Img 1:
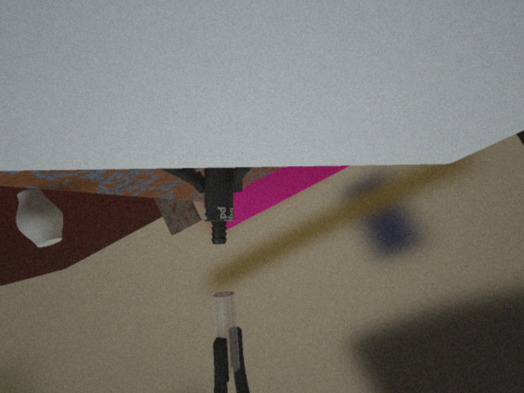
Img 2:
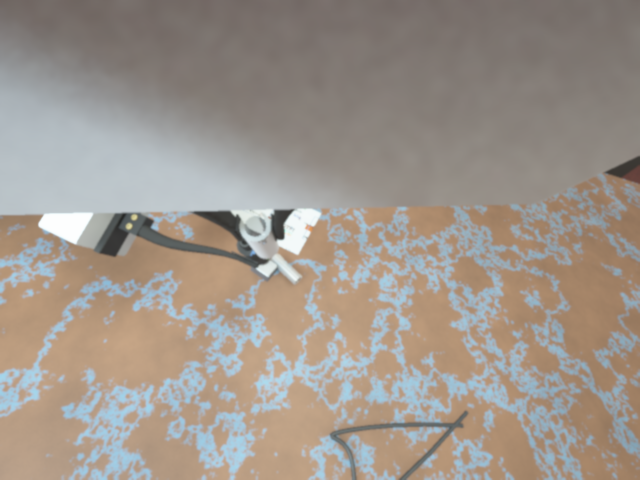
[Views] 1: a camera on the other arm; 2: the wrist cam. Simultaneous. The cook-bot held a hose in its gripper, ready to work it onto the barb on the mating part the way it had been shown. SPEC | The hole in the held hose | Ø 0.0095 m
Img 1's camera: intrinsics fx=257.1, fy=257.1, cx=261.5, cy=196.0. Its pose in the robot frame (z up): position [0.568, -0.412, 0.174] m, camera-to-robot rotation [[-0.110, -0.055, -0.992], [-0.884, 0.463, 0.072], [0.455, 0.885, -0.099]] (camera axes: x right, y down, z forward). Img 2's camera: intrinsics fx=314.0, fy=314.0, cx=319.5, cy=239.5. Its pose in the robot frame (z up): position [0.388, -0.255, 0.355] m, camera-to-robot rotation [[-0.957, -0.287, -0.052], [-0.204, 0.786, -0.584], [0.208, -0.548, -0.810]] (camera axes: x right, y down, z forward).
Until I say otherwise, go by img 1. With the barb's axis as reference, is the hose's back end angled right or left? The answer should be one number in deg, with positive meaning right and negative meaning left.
3
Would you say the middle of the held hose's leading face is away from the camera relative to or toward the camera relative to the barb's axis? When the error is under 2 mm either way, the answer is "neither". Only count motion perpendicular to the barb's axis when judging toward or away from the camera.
away
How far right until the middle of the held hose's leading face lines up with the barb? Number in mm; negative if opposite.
-2.6
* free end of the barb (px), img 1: x=219, y=243
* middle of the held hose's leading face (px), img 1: x=223, y=294
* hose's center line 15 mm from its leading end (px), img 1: x=225, y=319
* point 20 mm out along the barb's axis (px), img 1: x=219, y=280
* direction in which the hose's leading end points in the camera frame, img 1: [-0.08, -0.99, 0.14]
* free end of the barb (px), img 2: x=244, y=241
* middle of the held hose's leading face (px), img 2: x=266, y=247
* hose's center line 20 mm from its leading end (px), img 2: x=262, y=238
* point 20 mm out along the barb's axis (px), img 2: x=238, y=236
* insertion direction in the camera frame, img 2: [-0.05, 0.17, 0.98]
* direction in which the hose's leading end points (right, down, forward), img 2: [-0.05, 0.23, 0.97]
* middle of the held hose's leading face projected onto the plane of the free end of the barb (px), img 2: x=272, y=254
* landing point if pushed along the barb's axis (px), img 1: x=223, y=241
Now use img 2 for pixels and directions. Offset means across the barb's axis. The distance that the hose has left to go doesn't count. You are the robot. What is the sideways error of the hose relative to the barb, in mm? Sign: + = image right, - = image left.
+18.8 mm
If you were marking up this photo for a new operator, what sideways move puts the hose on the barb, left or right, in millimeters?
Left, 18.8 mm
